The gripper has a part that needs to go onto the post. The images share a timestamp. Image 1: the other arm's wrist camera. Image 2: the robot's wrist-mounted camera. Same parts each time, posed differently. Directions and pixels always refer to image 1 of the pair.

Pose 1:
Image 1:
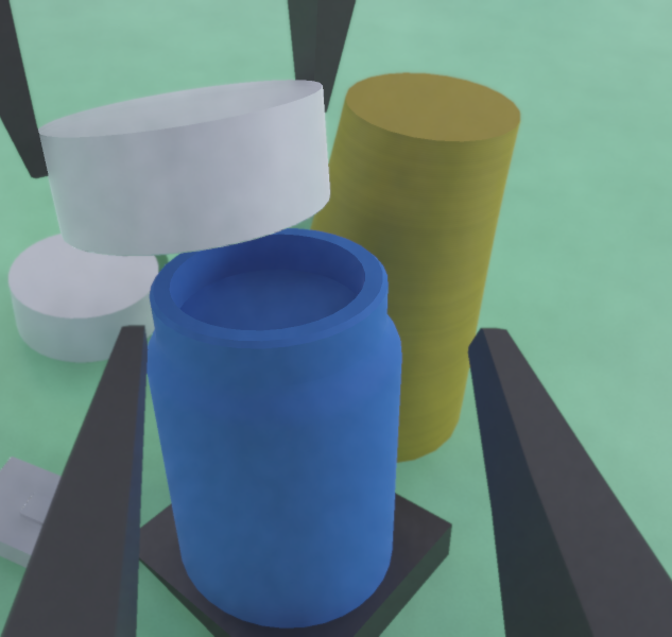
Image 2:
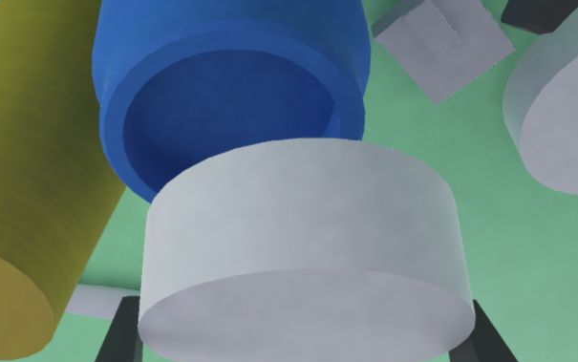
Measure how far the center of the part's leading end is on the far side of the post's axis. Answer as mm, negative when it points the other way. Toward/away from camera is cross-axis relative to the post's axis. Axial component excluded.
2.6

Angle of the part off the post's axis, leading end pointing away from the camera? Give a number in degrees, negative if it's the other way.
-8

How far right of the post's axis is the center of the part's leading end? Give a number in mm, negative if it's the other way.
-12.4

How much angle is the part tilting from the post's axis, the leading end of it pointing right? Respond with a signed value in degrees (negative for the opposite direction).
2

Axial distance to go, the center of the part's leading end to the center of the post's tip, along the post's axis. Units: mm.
14.6 mm

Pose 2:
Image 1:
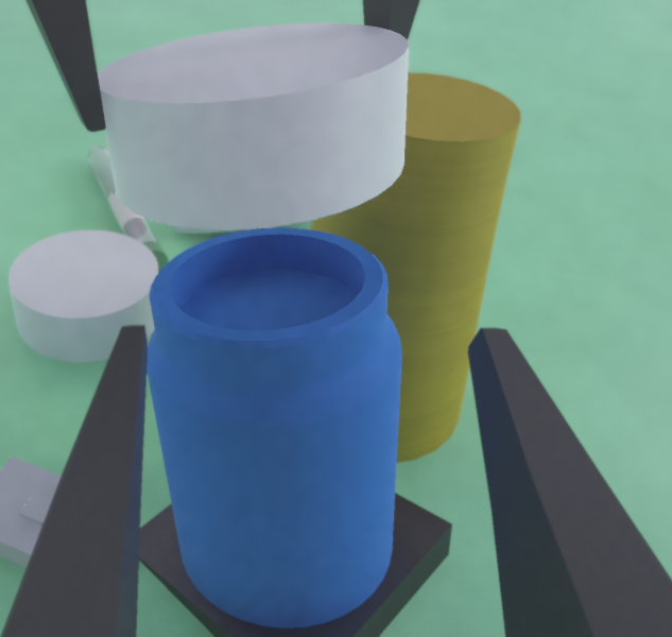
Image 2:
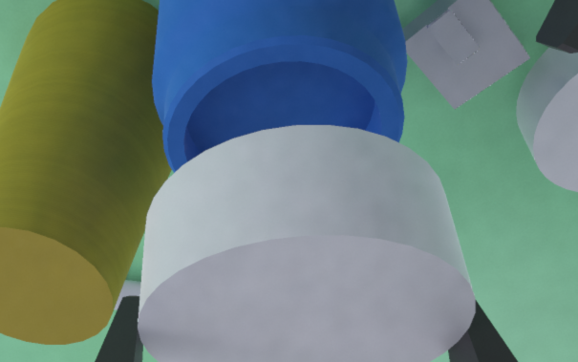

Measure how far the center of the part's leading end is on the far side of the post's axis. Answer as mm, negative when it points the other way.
-0.3

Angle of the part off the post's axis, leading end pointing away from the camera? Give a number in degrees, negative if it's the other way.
0

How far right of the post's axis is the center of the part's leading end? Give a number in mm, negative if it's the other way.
-0.4

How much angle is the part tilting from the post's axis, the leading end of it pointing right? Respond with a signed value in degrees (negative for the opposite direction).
0

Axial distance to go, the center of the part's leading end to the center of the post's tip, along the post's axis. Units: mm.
22.4 mm
